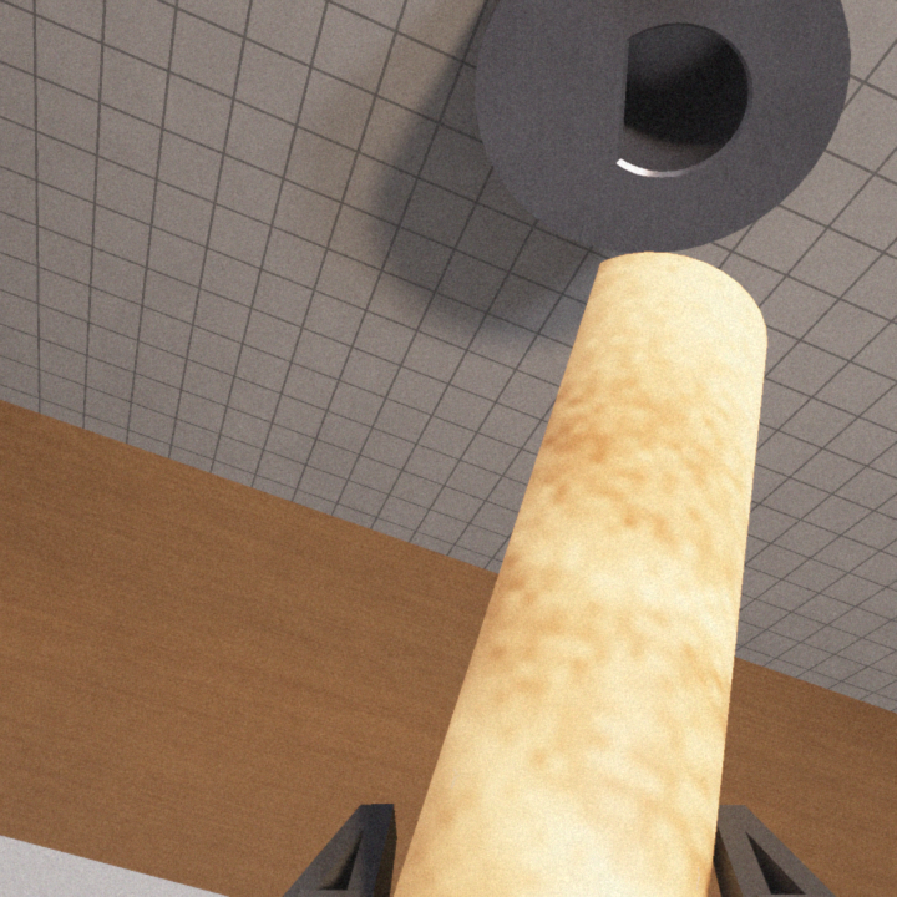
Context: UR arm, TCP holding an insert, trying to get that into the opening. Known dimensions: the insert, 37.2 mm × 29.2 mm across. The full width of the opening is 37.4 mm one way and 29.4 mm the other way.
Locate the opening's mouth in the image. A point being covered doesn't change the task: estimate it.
(668, 105)
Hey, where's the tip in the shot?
(655, 341)
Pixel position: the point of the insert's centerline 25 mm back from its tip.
(632, 441)
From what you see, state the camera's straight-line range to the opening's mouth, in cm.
23.4 cm
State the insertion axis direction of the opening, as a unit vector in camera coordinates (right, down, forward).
[0.16, -0.74, 0.66]
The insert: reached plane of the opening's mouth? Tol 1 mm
no
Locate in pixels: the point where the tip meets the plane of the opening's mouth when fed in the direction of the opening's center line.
(657, 101)
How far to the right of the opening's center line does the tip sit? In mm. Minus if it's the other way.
-2.7
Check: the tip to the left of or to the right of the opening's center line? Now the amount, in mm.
2.7 mm left
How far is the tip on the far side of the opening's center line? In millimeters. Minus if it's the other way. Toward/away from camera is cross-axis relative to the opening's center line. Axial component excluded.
-1.2
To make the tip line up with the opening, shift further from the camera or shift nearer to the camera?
further
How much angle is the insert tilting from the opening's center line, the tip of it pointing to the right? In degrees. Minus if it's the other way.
8
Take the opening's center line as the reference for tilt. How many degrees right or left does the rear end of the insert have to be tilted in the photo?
8° right.
